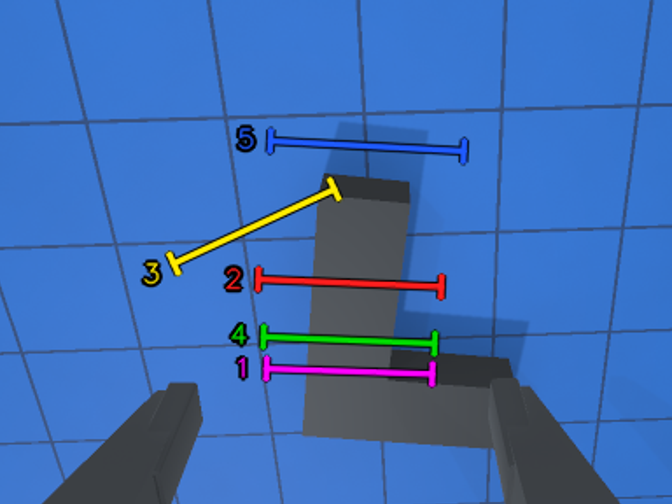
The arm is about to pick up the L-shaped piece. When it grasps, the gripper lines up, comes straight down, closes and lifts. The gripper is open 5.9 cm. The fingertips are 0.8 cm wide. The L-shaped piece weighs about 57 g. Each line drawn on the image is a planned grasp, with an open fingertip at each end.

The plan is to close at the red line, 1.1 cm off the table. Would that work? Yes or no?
Yes
